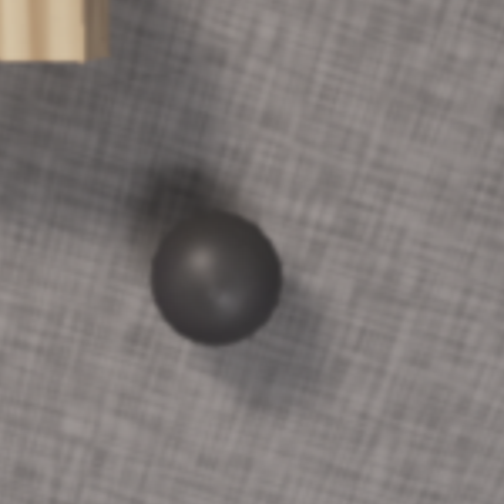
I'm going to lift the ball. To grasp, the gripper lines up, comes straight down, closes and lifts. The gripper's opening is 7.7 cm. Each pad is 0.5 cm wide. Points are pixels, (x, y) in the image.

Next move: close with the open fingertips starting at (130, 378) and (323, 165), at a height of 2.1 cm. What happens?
It's held firmly, and lifts cleanly.
